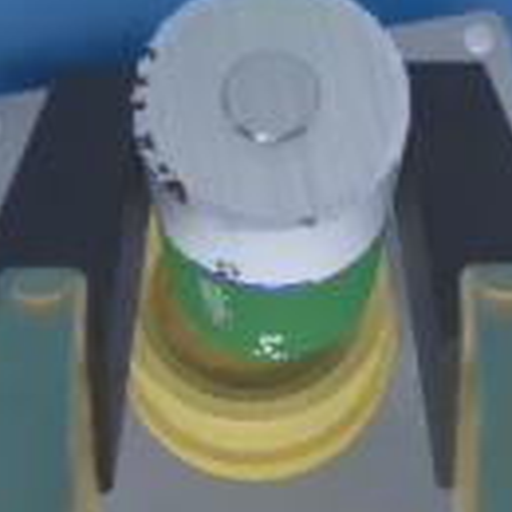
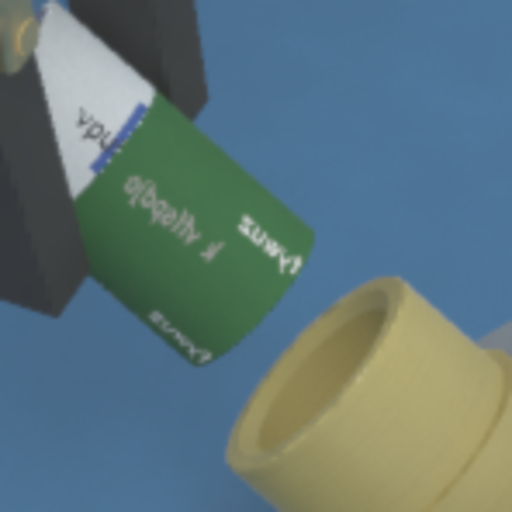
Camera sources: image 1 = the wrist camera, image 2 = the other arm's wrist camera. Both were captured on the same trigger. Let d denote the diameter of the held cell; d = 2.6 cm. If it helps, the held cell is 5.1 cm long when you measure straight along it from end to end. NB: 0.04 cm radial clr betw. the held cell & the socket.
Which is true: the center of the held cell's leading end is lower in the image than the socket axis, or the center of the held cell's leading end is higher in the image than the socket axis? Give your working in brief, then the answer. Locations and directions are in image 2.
Tip at (253, 298), socket at (312, 371)
Gap along the axis ≈ 13.2 mm
Pushed straight in, it lands at (320, 357)
Its miss has a component of 16.1 px toward the top of the picture
Scale that way ≈ 6.99 px/mm
Offset = 16.1 / 6.99 = 2.3 mm
Final answer: Higher
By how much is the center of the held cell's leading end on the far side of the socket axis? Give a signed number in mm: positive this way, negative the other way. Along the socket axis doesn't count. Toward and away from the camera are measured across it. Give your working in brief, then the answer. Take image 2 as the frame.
Image 2: tip at (253, 298), socket at (312, 371)
Image 1: tip at (272, 256), socket at (251, 287)
Let g be the gap along the axis, d the offset away from image 2's camera, and s the offset downward in image 2
s ≈ -2.3 mm
In image 2 it looks 13.1 mm out along the axis: 0.96 g + 0.29 d = 13.1
In image 1 it looks 3.6 mm out along the axis: 0.27 g + 0.77 d + 0.58 s = 3.6
Solving: g = 13.1 mm, d = 1.8 mm
Final answer: +1.8
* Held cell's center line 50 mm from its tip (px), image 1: (271, 99)
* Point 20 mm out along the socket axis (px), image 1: (248, 241)
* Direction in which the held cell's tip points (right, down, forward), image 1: [0.00, 0.32, 0.95]
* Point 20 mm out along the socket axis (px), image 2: (209, 281)
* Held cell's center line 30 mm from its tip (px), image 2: (97, 161)
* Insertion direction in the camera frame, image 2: [0.75, 0.65, 0.12]
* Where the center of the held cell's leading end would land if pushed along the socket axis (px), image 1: (273, 285)
